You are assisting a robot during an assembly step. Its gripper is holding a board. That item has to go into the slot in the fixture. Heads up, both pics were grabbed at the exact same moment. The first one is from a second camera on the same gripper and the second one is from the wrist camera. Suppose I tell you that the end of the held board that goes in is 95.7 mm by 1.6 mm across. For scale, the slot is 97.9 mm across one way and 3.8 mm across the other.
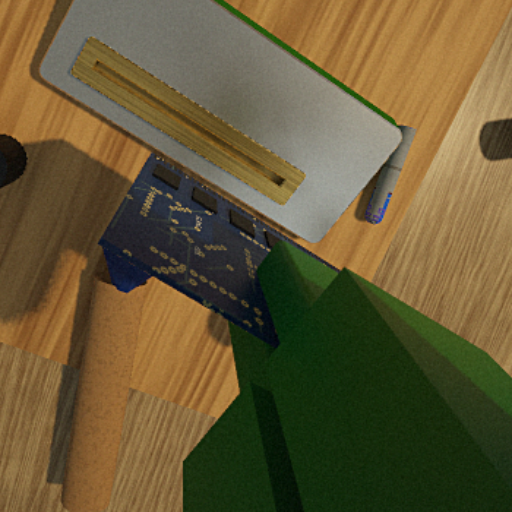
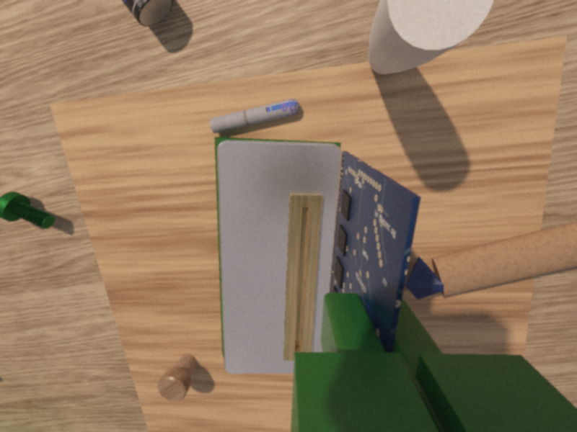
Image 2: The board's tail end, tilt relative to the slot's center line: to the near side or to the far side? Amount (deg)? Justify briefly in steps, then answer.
Leading end at (334, 259)
20 mm back along its center line: (344, 283)
If it were straight, that would be at (343, 281)
The difference has a component of 1.7 px to the far side
At about 2.27 px/mm, that's 1.7 / 2.27 = 0.7 mm
Its tail end leans asin(0.7 / 20) = 2° that way, so its leading end points to the near side
Answer: 2° to the far side
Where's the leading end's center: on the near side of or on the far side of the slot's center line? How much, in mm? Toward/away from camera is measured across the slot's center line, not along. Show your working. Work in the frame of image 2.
Leading end at (334, 259), slot at (301, 285)
Gap along the axis ≈ 40.6 mm
Pushed straight in, it lands at (321, 227)
Its miss has a component of 51.1 px to the near side
Scale that way ≈ 1.55 px/mm
Offset = 51.1 / 1.55 = 33.0 mm
Answer: 33.0 mm to the near side
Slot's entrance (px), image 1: (192, 126)
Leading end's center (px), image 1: (263, 224)
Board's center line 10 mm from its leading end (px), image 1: (267, 237)
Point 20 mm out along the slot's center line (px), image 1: (191, 135)
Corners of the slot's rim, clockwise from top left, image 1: (97, 60), (284, 179), (279, 186), (93, 68)
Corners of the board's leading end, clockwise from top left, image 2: (341, 156), (345, 157), (327, 341), (324, 341)
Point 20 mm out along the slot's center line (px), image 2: (304, 304)
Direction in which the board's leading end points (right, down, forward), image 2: [-0.06, -0.34, 0.94]
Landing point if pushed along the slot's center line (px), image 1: (249, 186)
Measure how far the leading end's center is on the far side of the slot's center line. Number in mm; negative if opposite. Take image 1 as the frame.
+33.5
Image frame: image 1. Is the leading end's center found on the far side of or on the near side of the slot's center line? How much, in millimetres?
33.5 mm to the far side
